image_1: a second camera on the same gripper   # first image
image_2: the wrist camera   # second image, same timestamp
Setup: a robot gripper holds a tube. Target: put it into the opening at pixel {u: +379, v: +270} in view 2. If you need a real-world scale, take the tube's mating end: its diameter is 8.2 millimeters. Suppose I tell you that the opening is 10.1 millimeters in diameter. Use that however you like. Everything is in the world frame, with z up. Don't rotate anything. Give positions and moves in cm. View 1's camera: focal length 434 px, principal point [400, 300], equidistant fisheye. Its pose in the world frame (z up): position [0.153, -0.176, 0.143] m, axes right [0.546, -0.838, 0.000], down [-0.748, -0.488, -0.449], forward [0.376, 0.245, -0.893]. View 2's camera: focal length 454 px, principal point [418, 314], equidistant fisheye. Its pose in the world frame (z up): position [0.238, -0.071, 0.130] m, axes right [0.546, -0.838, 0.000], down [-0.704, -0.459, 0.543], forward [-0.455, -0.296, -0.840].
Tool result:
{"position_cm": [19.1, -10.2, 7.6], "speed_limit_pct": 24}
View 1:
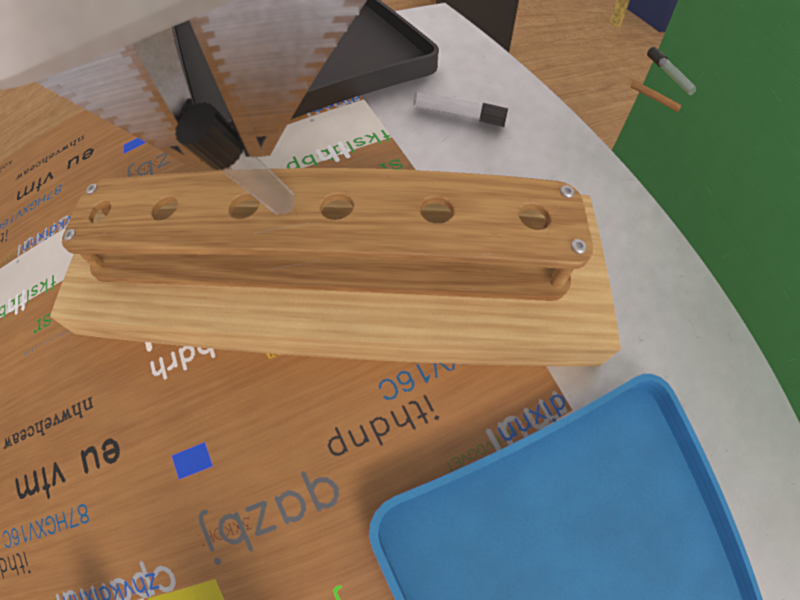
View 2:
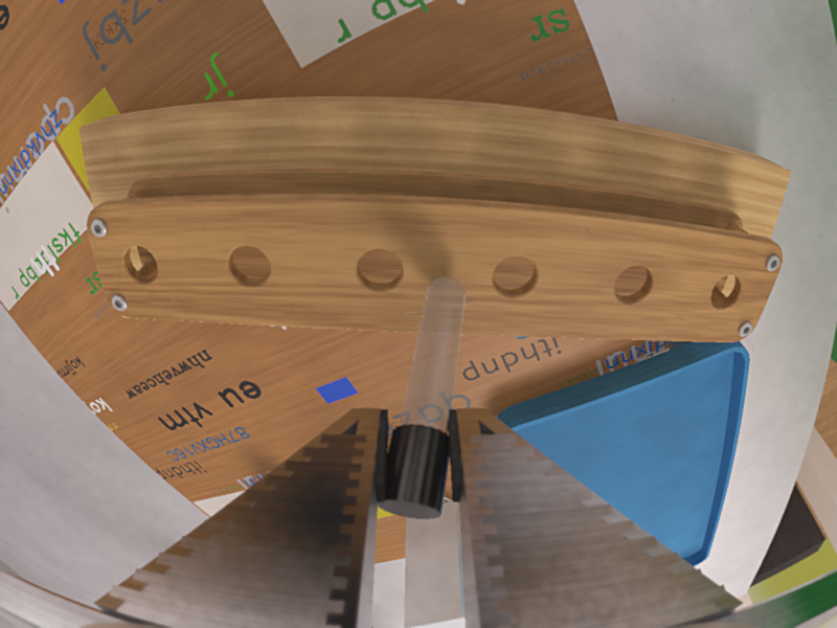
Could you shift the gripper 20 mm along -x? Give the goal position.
[17.1, -10.2, 7.6]
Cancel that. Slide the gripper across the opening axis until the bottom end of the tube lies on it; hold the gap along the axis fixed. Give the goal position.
[18.5, -8.8, 7.6]
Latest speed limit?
24%
